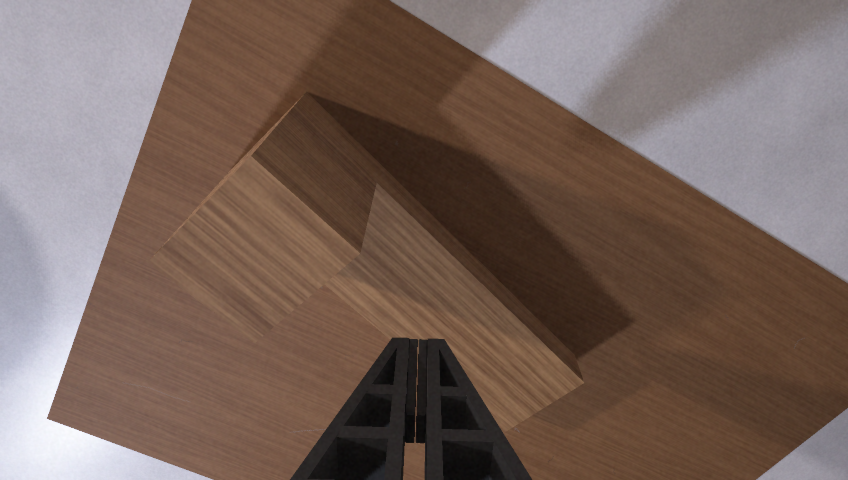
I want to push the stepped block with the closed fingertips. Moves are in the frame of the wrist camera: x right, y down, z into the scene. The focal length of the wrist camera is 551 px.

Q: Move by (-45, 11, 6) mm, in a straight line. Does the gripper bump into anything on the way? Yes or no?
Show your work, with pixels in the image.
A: Path of the gripper's tip: (417, 352) to (260, 385)
Height above the table: 42 mm to 42 mm
Nothing is in the way.
Answer: No
